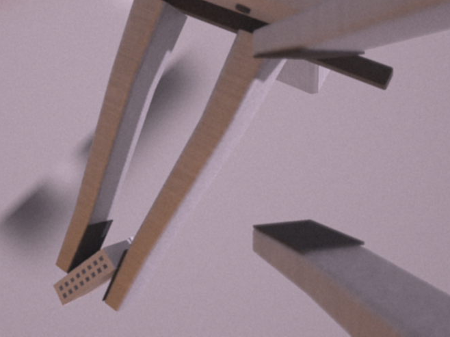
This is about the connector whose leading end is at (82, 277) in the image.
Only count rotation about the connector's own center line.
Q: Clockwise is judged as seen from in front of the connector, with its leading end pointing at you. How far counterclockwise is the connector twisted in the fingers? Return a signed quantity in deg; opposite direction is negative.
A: -29
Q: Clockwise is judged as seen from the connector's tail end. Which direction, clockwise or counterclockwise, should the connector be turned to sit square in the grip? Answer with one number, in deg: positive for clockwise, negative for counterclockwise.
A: +29
